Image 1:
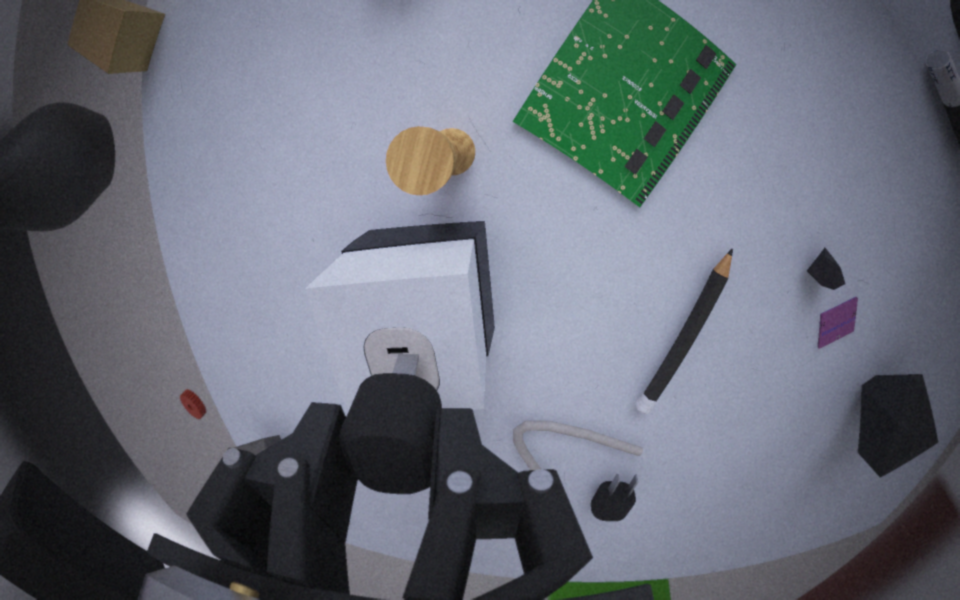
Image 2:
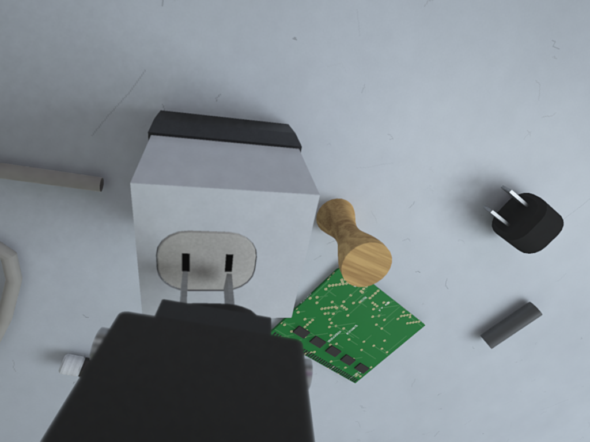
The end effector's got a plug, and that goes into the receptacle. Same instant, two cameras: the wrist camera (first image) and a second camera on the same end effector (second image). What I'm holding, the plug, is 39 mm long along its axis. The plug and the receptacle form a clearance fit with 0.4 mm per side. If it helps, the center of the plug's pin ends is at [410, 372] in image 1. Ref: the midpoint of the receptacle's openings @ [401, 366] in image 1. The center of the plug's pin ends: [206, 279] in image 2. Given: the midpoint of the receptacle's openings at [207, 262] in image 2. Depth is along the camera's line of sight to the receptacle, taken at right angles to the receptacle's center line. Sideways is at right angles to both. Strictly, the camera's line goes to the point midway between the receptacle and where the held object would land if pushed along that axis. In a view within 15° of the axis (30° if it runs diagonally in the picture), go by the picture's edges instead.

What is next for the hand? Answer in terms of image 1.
Swing the plug's tail end 3° away from the camera, pivoting on its tip. Twist it 5° counterclockwise, as seen from its tail end. Move the plug 3 mm left and 2 mm away from the camera. Then guide it straight in.
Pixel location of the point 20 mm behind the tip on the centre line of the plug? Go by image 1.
[400, 414]
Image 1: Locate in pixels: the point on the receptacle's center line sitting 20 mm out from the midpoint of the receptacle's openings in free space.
[387, 408]
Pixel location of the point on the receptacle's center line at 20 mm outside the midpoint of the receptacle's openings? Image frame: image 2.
[205, 313]
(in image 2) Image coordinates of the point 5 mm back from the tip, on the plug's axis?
[206, 291]
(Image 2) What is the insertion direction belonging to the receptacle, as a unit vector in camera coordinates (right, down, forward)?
[-0.17, -0.56, 0.81]
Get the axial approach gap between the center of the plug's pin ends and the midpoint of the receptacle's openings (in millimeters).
3
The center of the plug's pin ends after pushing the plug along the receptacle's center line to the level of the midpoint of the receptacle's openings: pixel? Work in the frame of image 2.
[206, 272]
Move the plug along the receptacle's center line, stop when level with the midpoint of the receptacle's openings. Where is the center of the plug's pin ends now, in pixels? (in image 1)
[412, 366]
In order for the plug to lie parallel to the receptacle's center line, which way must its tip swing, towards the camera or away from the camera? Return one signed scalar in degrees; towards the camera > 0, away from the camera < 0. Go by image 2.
-3
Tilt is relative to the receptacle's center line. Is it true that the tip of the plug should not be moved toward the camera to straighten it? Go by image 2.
Yes
